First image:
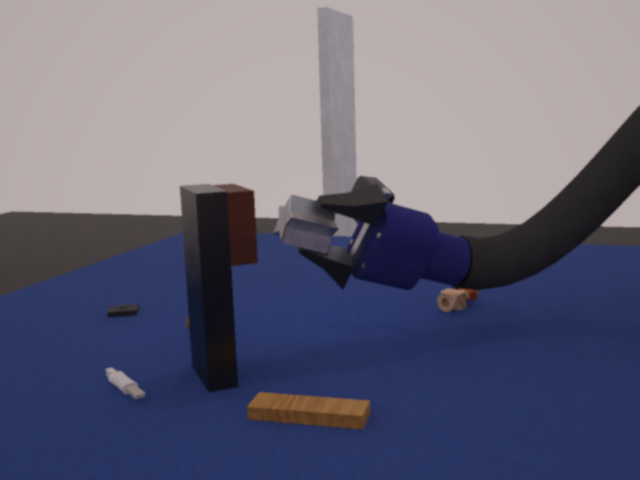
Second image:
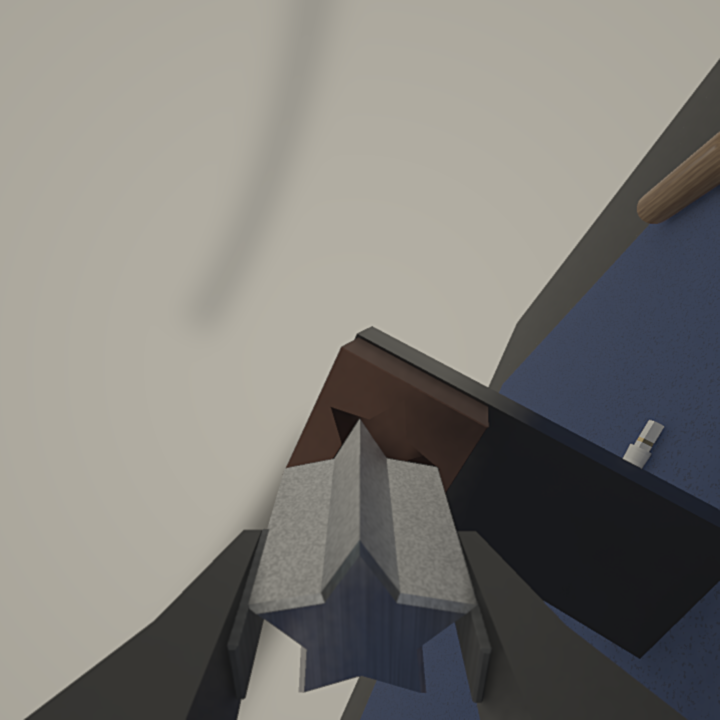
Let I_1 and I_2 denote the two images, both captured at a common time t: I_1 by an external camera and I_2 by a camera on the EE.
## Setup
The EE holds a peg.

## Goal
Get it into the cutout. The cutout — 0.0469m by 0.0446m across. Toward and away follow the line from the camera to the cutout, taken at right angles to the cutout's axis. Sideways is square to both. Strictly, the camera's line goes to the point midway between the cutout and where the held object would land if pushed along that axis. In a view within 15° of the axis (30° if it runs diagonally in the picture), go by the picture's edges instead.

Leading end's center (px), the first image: (282, 218)
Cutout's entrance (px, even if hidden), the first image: (245, 221)
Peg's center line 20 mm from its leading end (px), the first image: (303, 223)
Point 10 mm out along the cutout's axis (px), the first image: (257, 220)
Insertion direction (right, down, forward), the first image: [-0.93, 0.10, -0.36]
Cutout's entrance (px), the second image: (375, 453)
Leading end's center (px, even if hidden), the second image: (360, 485)
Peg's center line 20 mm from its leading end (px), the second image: (361, 537)
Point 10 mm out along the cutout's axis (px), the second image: (368, 465)
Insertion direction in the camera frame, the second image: [0.30, -0.21, 0.93]
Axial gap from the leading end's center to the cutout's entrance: 35.5 mm
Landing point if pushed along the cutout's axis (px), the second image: (387, 439)
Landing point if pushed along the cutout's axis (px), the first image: (243, 222)

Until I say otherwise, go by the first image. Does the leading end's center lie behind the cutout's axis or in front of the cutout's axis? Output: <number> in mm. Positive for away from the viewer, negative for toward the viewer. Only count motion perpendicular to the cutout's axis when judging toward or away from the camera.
+7.8

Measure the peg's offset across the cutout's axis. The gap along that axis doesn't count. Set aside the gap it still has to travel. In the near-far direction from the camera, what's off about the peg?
It's too far from the camera.

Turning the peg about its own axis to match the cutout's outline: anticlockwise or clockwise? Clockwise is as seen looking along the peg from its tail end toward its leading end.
Clockwise

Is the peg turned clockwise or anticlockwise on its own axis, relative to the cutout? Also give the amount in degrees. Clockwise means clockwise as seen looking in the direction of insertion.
Anticlockwise, 25.0 deg

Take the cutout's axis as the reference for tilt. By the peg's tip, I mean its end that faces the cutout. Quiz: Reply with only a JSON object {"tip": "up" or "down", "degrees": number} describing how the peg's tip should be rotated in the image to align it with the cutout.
{"tip": "down", "degrees": 18.2}

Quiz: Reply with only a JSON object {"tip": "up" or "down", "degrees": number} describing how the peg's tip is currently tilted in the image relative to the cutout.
{"tip": "up", "degrees": 18.2}

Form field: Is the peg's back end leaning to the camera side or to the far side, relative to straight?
The back end leans 2.5° to the far side.

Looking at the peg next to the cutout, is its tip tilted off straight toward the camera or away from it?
Its tip is tilted off toward the camera.

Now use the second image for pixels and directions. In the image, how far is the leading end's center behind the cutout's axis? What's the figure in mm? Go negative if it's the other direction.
-7.7

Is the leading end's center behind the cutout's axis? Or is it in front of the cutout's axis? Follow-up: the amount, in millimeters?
In front, 7.7 mm
